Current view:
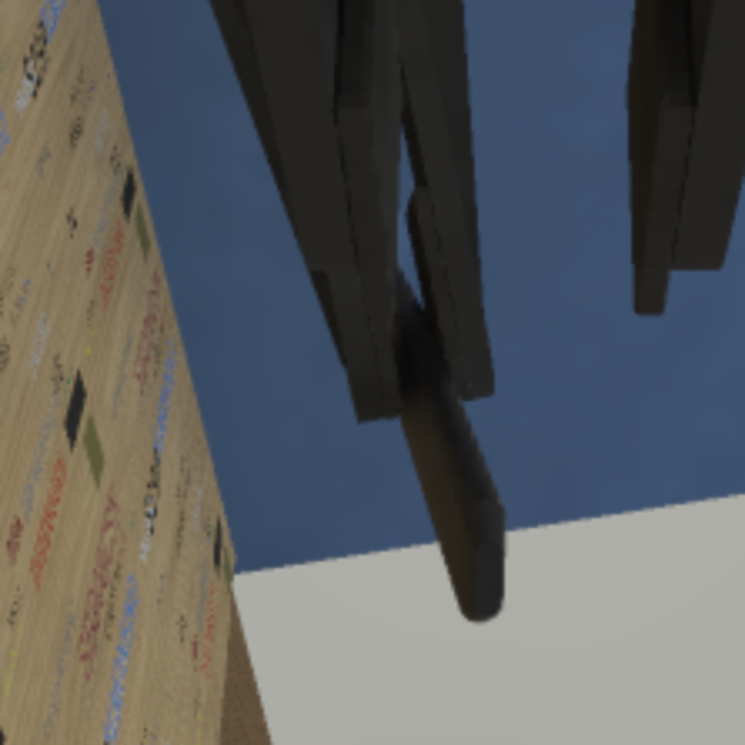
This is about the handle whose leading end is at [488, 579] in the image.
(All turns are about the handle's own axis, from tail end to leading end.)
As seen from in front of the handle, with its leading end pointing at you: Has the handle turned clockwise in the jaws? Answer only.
Yes

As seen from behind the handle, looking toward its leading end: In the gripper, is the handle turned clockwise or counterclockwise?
Counterclockwise

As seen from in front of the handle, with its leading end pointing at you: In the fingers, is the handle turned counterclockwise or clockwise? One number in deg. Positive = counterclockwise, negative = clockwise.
-10

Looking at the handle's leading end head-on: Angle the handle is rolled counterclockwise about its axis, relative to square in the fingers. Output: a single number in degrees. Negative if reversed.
-10
